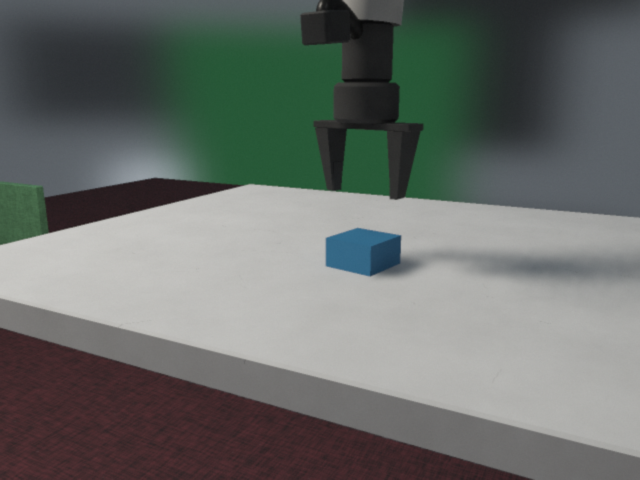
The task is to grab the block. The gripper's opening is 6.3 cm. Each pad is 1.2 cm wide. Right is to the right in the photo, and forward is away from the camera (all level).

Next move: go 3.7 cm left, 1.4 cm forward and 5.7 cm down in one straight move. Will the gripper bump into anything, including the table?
Yes
